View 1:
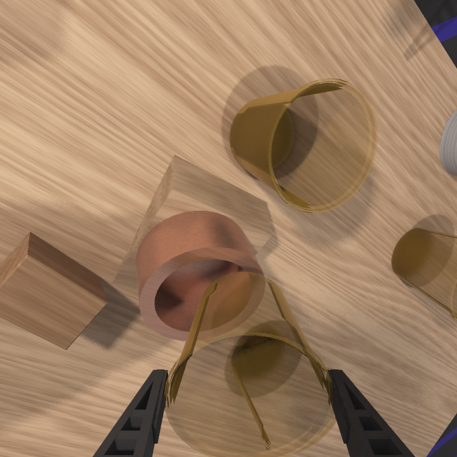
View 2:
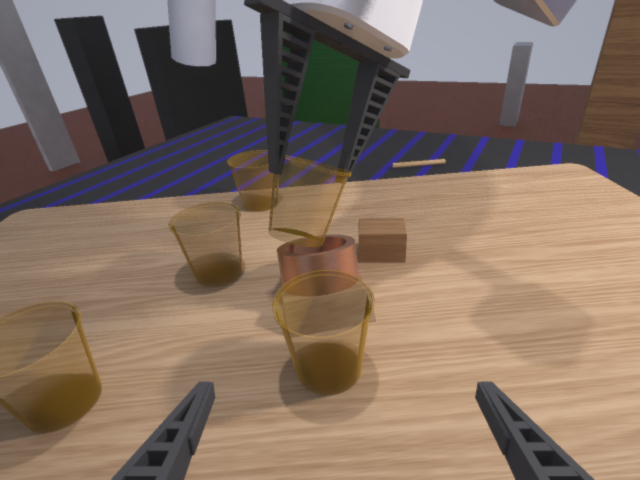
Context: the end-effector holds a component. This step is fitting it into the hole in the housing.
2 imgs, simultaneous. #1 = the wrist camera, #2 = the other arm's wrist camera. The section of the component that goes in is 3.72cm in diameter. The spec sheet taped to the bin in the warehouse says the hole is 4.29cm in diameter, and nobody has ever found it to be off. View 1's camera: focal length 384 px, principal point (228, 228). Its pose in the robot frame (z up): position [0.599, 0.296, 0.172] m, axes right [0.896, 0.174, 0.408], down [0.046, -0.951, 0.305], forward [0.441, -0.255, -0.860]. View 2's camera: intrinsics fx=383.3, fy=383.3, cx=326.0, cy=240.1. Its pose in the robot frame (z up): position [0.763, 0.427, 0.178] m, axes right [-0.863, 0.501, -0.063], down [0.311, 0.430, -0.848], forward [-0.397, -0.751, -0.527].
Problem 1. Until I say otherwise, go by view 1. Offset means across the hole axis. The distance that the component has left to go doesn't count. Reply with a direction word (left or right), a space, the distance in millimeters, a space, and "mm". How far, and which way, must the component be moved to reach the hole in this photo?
left 14 mm

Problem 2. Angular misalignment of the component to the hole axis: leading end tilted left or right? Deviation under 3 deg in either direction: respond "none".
Right

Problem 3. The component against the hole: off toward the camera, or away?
away

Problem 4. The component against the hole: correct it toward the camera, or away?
toward the camera

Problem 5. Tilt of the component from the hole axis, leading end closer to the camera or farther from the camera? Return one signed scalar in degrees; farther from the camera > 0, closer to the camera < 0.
18

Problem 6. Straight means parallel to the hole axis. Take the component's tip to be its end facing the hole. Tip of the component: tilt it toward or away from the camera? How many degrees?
Toward, 18°
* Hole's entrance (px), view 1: (204, 298)
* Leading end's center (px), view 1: (242, 310)
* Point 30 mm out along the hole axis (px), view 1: (220, 355)
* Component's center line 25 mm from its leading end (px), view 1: (245, 348)
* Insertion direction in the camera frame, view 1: [-0.25, -0.56, 0.79]
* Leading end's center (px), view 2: (295, 237)
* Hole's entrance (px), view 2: (315, 244)
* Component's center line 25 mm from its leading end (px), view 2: (303, 201)
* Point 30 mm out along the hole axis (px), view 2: (310, 202)
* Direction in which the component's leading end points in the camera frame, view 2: [-0.23, 0.94, 0.25]
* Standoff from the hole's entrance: 9 mm
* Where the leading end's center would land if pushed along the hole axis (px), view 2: (297, 249)
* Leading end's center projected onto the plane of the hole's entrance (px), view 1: (237, 296)

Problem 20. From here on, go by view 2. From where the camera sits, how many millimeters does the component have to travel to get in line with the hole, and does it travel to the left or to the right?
13 mm, to the right

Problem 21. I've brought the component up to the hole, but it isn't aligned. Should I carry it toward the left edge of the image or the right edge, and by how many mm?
The right edge, 13 mm

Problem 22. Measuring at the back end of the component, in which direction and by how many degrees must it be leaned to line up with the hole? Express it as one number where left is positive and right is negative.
+20°

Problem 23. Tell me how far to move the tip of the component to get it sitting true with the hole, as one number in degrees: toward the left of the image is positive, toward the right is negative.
-20°
